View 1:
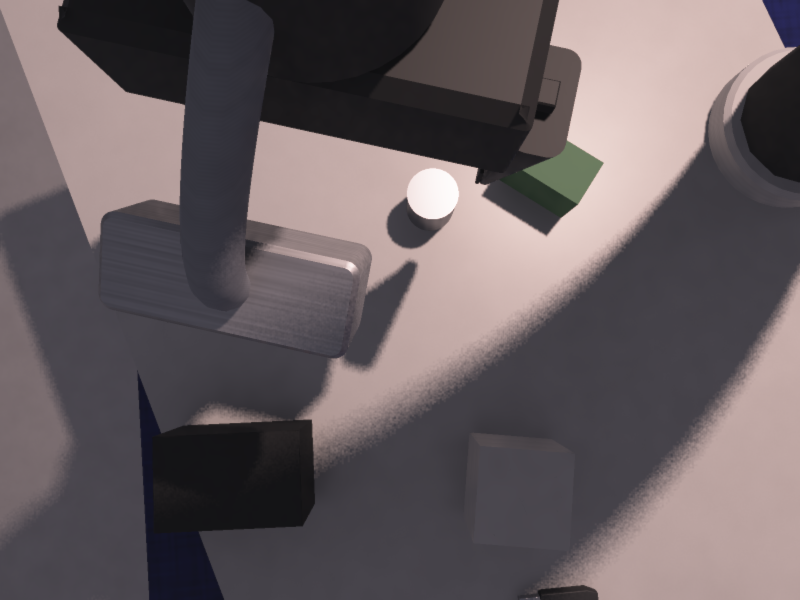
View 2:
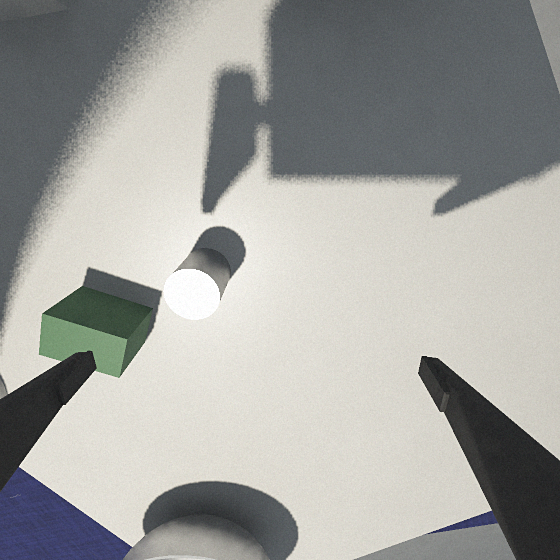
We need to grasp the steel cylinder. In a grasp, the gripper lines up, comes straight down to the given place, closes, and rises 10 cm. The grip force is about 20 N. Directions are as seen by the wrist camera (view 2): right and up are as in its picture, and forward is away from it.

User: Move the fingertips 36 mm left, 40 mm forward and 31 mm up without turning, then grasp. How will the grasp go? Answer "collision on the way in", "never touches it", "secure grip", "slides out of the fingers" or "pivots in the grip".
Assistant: never touches it
